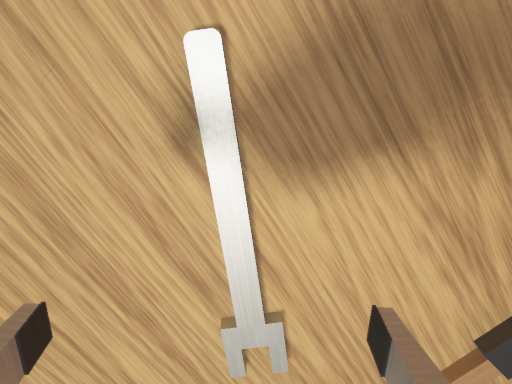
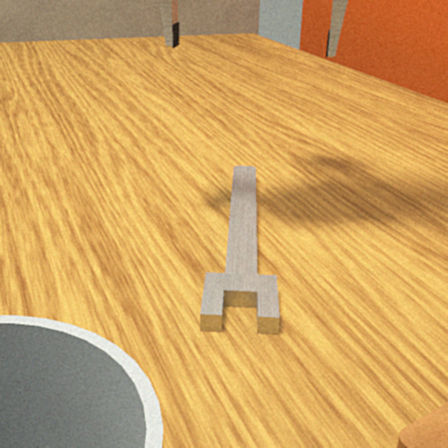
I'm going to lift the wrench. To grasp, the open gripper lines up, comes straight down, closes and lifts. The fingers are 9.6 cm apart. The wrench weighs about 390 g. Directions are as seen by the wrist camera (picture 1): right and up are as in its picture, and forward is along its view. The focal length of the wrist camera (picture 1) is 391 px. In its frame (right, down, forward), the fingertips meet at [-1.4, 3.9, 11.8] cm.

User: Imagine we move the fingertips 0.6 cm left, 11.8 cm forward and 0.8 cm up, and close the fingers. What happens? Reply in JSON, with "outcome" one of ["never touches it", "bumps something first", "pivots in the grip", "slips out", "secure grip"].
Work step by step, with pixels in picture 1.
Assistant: Open fingertips: [143, 241] and [302, 244]
Their height above the table: 0.6 cm
Way in: clear.
The fingers overlap it by 0.5 cm from their tips.
Width at the pads: 1.9 cm
Once gripped, the pads press on it about 5° from head-on.
Weight: about 390 g
Center of mass: [238, 243], 0.1 cm horizontally from the middle of where it's gripped
The pads can hold that.
Answer: {"outcome": "secure grip"}
